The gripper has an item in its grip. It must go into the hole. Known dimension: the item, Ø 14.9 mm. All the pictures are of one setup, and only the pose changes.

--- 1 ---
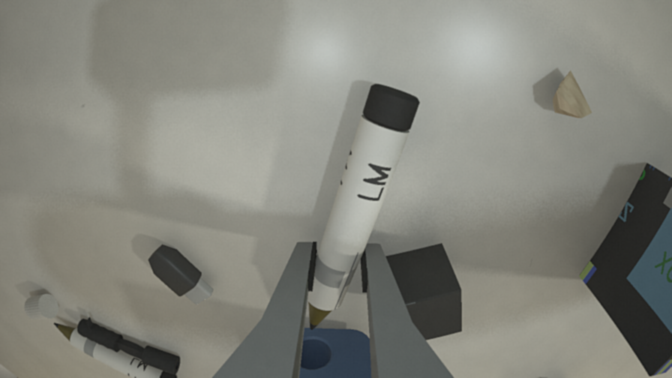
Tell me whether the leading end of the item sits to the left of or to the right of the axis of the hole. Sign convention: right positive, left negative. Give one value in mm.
0
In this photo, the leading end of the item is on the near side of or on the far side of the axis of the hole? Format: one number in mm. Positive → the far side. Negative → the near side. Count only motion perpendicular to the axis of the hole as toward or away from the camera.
7
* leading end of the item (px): (311, 328)
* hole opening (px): (312, 352)
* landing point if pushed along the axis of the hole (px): (312, 341)
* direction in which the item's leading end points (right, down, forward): [-0.27, 0.88, 0.40]

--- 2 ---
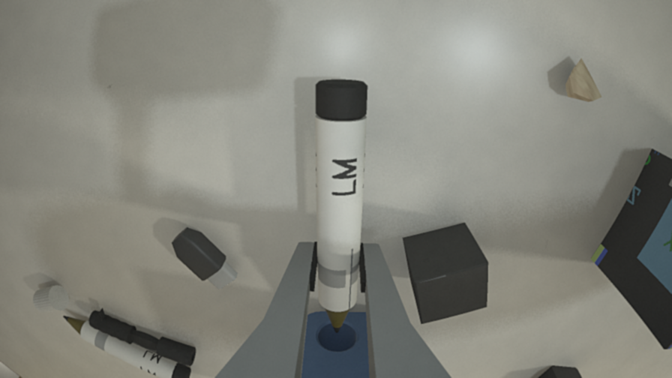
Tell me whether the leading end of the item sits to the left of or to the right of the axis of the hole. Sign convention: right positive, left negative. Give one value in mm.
0
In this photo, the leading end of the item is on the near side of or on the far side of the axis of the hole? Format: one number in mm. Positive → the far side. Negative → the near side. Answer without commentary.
0
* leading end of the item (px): (336, 331)
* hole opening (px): (337, 335)
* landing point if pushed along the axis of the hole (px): (336, 334)
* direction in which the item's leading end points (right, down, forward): [-0.01, 0.91, 0.41]

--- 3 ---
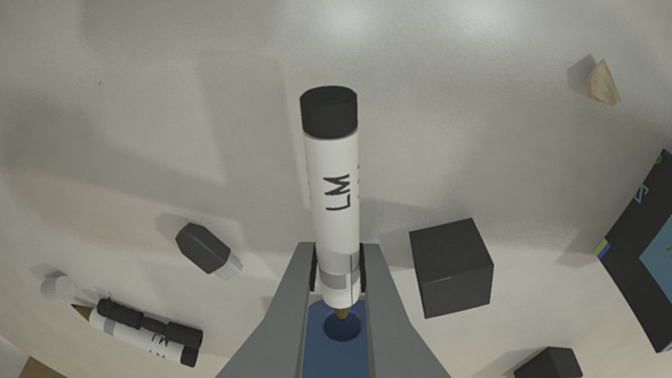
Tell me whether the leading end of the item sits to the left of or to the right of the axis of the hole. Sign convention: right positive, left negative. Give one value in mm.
0
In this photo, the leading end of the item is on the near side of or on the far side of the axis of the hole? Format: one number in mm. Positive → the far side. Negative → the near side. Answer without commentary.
2
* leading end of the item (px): (342, 320)
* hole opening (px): (342, 324)
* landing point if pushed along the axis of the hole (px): (342, 321)
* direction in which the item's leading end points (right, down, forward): [0.05, 0.84, 0.55]

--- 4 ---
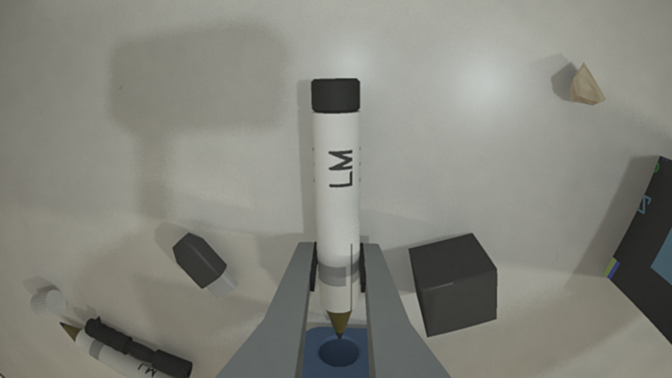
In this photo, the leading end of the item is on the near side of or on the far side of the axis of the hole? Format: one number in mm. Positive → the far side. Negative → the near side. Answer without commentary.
5
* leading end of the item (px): (339, 337)
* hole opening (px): (339, 350)
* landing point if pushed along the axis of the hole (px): (339, 342)
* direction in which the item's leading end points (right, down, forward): [0.02, 0.95, 0.31]
